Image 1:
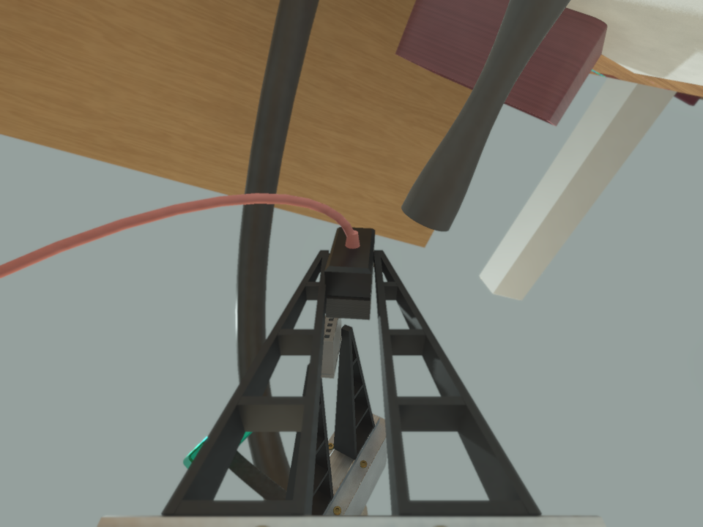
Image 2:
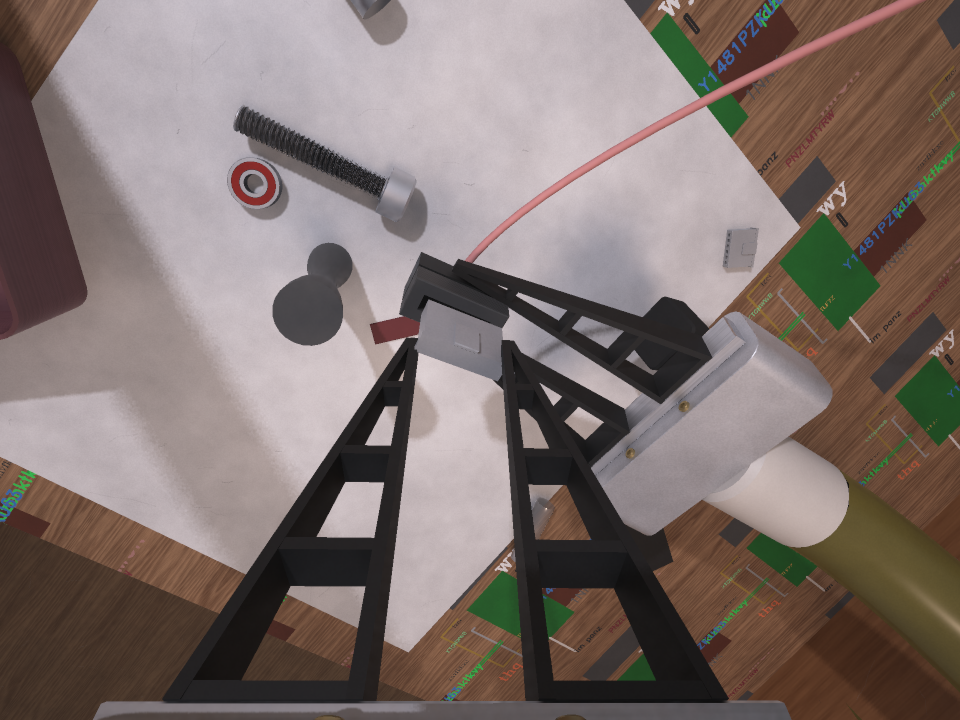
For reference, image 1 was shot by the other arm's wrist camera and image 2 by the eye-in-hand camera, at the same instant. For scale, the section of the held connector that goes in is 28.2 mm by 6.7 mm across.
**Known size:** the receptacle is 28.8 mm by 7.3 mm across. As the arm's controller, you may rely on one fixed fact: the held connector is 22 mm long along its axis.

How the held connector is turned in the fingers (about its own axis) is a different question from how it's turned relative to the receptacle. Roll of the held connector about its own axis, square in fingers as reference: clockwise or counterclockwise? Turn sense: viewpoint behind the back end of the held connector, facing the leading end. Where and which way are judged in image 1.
clockwise
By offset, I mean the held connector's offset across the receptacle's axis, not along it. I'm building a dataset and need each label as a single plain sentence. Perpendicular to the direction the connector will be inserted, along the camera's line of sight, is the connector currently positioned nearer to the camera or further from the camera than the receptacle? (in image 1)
It is positioned further from the camera.
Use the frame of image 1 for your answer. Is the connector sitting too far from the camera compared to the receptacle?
Yes
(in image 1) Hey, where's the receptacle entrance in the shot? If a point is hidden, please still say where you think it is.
[351, 292]
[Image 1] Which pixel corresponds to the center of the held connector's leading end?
[330, 322]
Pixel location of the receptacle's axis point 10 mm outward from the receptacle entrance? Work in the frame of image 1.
[351, 309]
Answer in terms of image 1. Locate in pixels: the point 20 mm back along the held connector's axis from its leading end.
[331, 353]
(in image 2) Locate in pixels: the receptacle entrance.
[454, 316]
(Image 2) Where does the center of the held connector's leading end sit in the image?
[462, 321]
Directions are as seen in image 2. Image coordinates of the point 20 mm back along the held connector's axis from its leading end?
[461, 354]
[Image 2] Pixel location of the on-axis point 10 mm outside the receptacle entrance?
[453, 330]
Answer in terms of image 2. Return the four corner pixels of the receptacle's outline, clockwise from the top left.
[424, 294], [491, 322], [482, 336], [417, 309]
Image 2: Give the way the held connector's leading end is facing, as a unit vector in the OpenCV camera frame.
[-0.02, -0.60, 0.80]
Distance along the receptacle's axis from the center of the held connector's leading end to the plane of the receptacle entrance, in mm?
19.1 mm
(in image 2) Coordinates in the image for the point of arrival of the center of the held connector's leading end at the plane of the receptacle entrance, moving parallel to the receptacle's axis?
[462, 294]
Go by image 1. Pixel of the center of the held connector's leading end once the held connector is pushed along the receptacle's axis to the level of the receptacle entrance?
[329, 289]
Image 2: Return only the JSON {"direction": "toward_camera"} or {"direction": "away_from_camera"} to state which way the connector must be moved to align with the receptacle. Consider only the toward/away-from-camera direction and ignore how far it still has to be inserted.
{"direction": "away_from_camera"}
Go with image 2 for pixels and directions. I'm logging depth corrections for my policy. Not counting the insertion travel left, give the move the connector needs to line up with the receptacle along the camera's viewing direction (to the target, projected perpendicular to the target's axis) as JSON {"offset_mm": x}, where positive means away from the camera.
{"offset_mm": 10.0}
